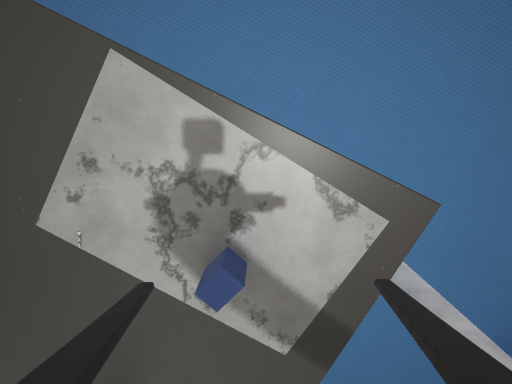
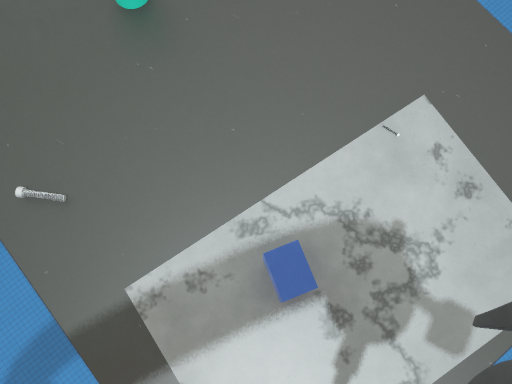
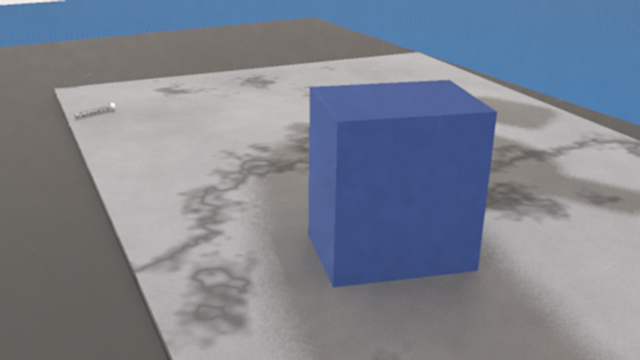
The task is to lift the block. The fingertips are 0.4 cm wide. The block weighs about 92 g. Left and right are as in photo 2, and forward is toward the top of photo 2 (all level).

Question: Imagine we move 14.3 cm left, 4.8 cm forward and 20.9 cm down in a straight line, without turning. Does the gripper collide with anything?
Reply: Yes
